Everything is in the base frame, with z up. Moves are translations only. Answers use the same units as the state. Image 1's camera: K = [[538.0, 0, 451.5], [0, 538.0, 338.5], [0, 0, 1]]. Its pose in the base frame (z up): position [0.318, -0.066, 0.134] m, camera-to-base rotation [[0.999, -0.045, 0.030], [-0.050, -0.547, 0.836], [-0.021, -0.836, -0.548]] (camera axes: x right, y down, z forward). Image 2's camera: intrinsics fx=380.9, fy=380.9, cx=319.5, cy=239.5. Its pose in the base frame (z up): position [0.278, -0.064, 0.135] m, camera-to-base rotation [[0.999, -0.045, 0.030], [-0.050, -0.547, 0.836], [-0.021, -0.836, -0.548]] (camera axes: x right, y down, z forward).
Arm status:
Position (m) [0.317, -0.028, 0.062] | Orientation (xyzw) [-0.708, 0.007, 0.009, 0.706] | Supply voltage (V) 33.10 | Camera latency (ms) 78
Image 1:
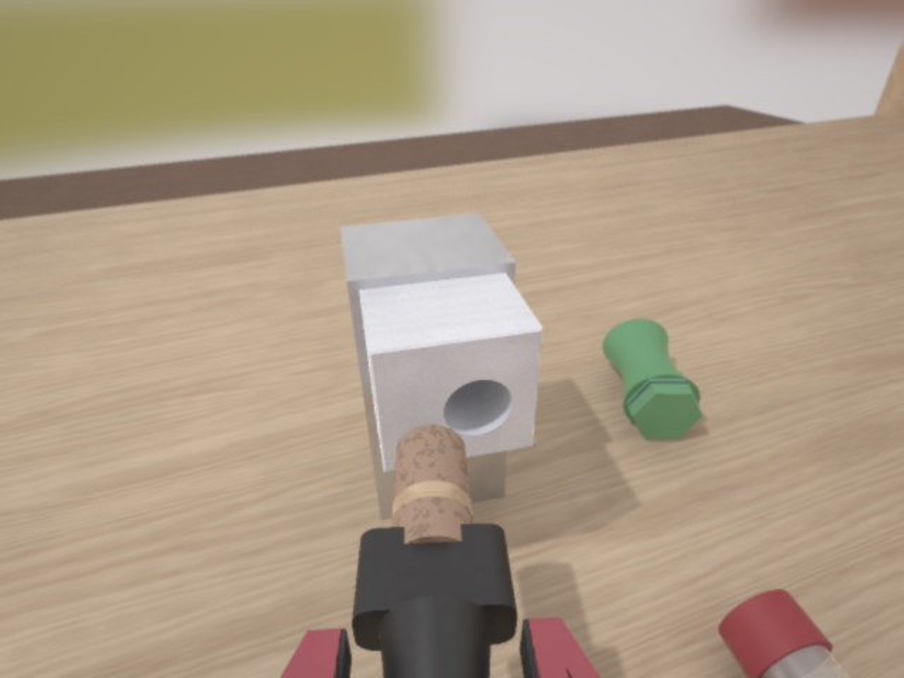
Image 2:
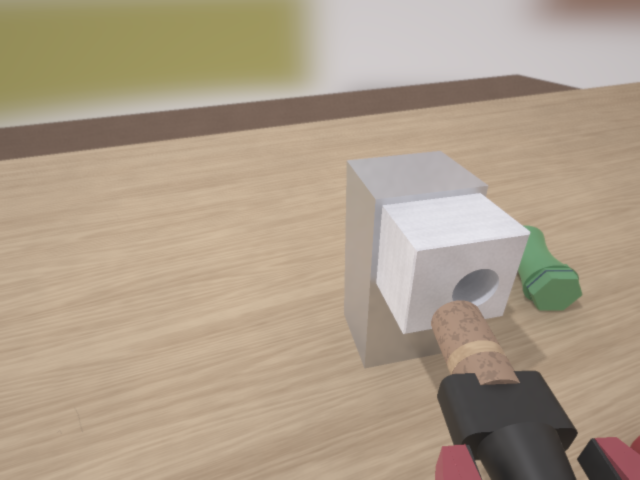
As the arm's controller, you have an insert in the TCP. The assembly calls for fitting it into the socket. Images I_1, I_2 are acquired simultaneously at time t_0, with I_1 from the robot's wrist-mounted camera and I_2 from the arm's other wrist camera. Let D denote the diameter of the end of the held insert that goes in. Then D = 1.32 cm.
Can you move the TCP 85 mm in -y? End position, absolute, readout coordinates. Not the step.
[0.317, -0.113, 0.062]
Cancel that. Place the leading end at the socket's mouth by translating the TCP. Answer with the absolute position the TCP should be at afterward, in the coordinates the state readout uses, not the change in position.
[0.327, -0.017, 0.062]
